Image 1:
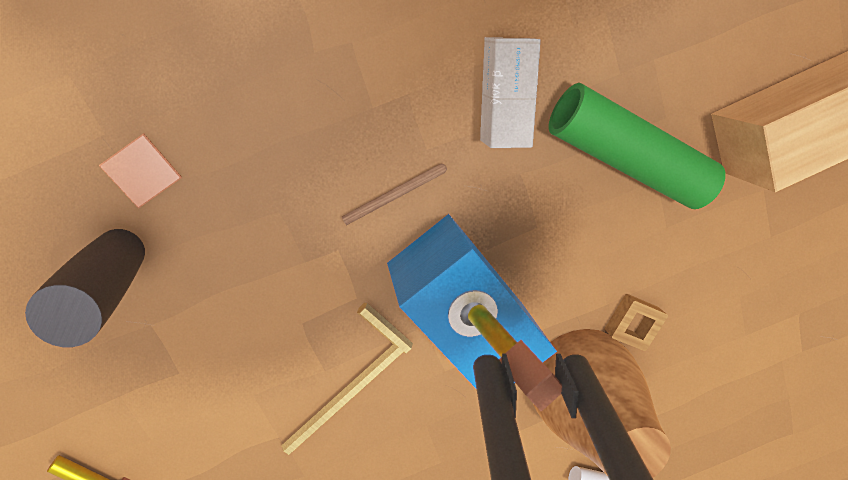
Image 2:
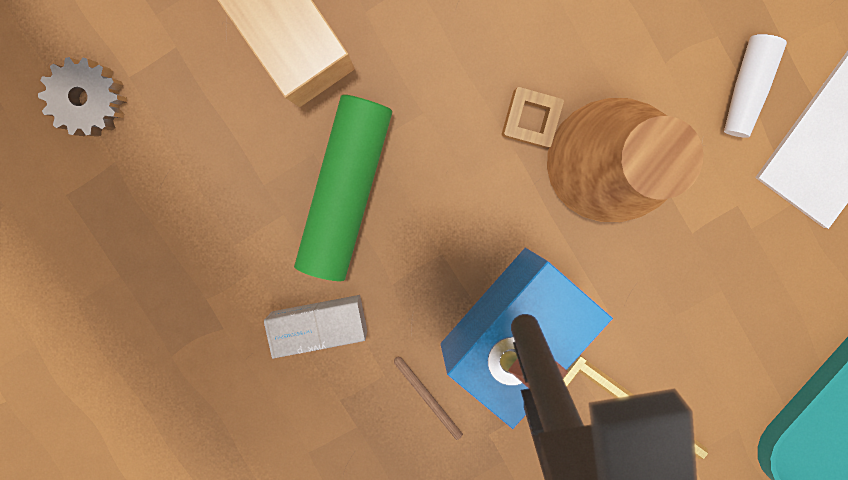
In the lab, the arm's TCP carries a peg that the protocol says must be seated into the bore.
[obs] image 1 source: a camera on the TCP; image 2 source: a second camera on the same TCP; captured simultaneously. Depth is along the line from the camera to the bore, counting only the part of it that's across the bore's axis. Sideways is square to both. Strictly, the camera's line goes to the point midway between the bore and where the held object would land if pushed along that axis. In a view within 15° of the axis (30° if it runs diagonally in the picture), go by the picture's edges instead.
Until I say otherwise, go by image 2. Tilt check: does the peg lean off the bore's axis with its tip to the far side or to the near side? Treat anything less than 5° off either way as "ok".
far side

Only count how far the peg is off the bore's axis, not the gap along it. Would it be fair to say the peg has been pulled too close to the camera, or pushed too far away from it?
pulled

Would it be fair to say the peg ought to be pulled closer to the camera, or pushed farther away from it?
pushed

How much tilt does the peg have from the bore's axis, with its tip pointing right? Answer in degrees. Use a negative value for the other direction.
-9

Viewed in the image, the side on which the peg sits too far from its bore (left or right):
Left

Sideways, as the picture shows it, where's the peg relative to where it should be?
Too far left
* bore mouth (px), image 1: (473, 314)
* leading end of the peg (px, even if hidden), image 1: (476, 313)
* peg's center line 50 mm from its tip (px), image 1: (542, 388)
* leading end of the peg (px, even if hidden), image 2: (509, 361)
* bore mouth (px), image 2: (512, 361)
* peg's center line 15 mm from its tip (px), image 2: (518, 364)
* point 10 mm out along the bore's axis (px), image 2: (517, 369)
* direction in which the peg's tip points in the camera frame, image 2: [-0.08, 0.12, 0.99]
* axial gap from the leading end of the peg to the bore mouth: 1.9 mm
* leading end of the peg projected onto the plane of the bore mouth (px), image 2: (508, 359)
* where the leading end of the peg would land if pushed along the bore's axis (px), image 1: (475, 311)
